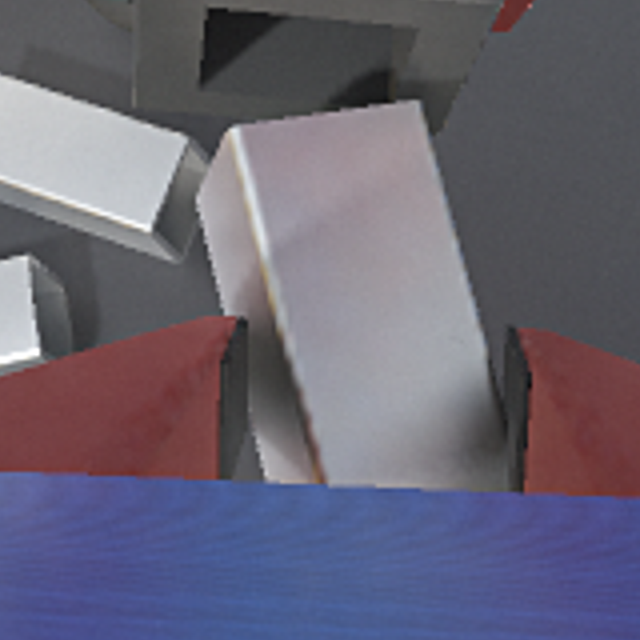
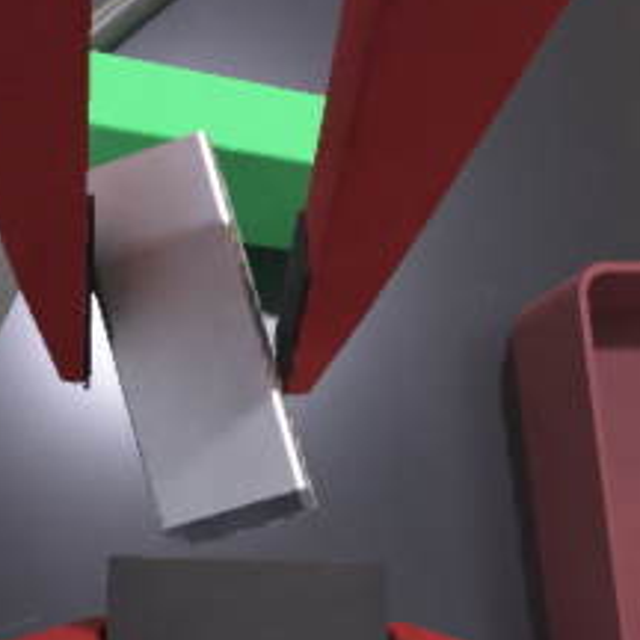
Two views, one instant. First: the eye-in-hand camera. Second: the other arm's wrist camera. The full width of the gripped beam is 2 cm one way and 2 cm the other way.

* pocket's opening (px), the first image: (303, 60)
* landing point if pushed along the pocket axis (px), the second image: (241, 581)
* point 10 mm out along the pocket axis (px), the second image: (249, 503)

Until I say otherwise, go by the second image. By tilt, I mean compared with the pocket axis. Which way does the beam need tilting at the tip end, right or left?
Left

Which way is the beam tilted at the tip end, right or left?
Right

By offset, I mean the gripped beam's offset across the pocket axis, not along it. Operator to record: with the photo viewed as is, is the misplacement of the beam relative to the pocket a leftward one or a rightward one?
Leftward

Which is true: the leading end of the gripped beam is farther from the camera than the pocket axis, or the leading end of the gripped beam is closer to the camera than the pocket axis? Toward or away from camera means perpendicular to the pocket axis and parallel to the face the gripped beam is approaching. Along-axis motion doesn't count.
farther

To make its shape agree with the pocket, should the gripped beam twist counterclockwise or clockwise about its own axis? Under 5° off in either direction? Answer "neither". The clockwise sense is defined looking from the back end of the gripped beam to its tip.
counterclockwise

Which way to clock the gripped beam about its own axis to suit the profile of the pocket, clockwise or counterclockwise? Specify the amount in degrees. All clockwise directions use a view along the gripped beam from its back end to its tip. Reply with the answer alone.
7° counterclockwise
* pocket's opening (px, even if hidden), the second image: (248, 577)
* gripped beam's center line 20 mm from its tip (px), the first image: (353, 340)
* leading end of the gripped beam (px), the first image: (305, 152)

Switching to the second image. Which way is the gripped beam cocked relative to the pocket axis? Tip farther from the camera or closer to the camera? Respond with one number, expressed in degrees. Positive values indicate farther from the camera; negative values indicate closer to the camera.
1
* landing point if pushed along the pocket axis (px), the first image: (309, 74)
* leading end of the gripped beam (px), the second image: (242, 519)
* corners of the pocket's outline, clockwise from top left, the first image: (206, 6), (420, 27), (389, 108), (197, 90)
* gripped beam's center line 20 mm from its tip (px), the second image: (202, 378)

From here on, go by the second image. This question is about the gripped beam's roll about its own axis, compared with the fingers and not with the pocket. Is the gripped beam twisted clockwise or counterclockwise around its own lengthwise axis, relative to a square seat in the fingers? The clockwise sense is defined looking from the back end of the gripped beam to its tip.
clockwise
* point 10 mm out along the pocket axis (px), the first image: (298, 155)
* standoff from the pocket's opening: 8.4 mm
